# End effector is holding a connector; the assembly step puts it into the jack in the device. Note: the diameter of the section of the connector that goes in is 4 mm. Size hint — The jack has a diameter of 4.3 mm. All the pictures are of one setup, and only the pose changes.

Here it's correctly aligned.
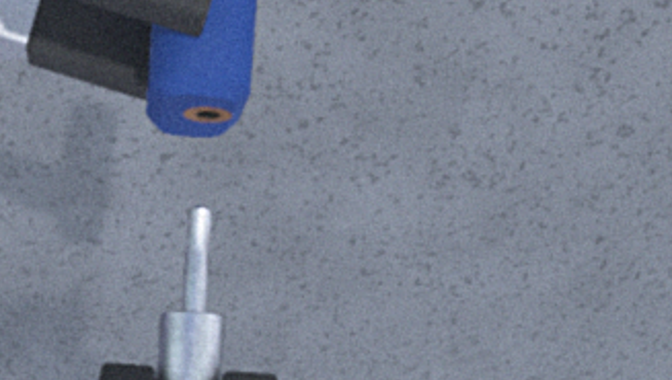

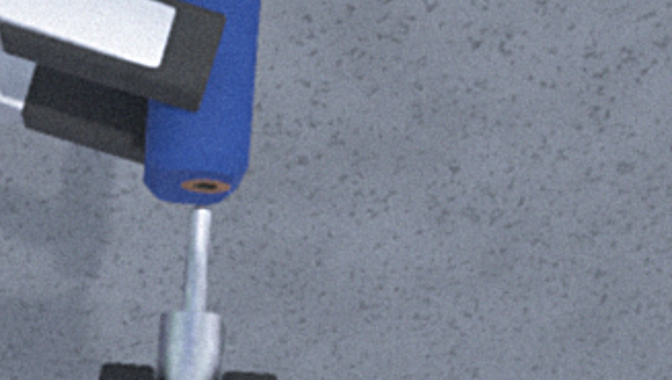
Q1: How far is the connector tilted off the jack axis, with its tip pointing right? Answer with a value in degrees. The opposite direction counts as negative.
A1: 0
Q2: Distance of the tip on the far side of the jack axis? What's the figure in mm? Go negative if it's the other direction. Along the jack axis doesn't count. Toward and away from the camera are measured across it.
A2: 4
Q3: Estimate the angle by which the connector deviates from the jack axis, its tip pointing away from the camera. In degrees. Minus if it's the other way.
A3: 1
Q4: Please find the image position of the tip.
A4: (201, 208)

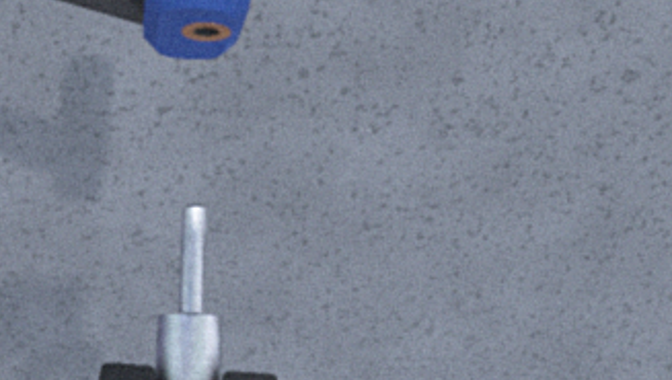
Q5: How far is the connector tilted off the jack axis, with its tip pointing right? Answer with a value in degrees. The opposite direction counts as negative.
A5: -1
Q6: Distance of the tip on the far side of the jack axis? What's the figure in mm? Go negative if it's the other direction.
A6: 1
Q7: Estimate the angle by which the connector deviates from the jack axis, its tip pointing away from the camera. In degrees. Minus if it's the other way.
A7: -2
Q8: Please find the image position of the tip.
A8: (194, 205)

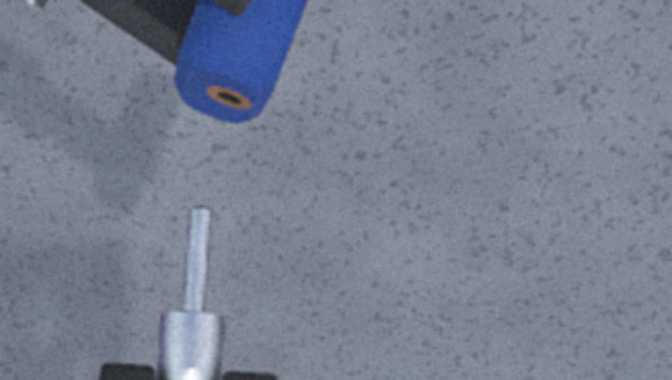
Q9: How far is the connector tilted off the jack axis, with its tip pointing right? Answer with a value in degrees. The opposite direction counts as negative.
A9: -17
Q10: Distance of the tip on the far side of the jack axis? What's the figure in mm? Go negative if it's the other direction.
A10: 0
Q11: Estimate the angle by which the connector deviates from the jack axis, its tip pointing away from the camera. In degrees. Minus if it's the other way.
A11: 1
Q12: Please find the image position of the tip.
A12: (200, 207)

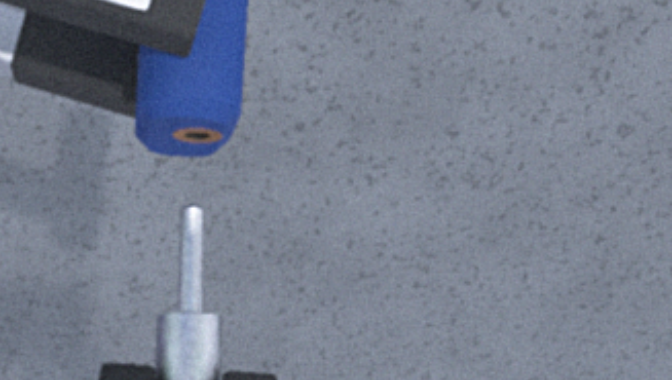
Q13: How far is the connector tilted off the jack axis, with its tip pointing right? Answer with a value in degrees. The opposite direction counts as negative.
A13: -2
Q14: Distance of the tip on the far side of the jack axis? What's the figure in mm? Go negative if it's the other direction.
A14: 4
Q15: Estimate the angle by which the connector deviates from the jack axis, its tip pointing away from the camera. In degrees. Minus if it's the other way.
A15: -1
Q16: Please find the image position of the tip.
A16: (192, 206)

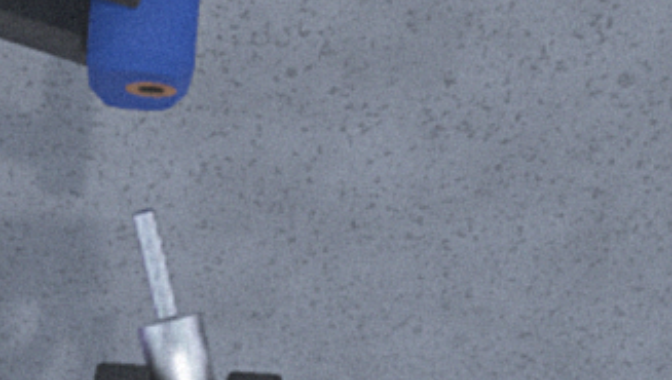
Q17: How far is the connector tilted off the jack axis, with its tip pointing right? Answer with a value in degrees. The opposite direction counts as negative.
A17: -18
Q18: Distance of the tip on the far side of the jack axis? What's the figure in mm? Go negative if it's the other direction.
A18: 3
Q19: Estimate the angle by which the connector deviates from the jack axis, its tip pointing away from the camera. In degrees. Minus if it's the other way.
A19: -7
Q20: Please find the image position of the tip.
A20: (142, 209)
